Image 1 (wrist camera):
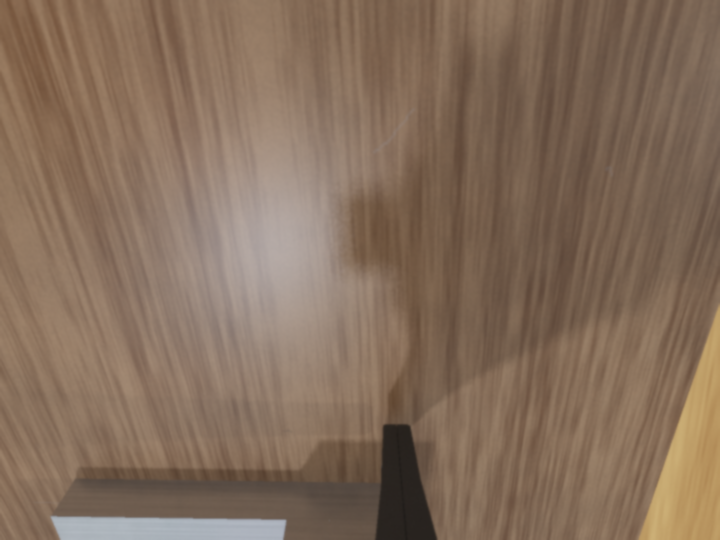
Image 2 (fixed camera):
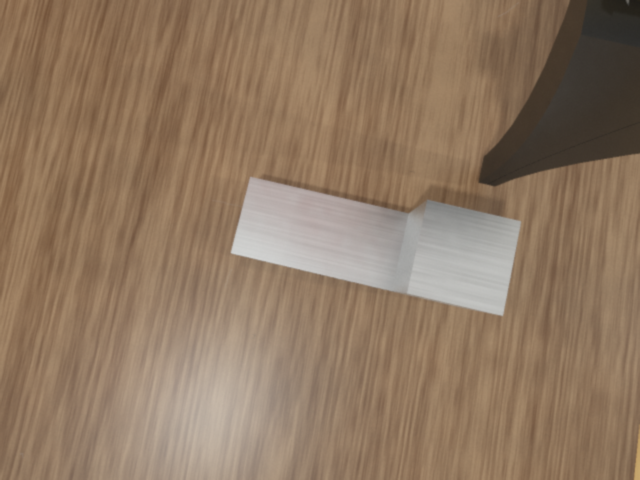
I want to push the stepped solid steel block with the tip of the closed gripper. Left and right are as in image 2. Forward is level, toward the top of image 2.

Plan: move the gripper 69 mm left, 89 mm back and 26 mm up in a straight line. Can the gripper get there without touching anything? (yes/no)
no
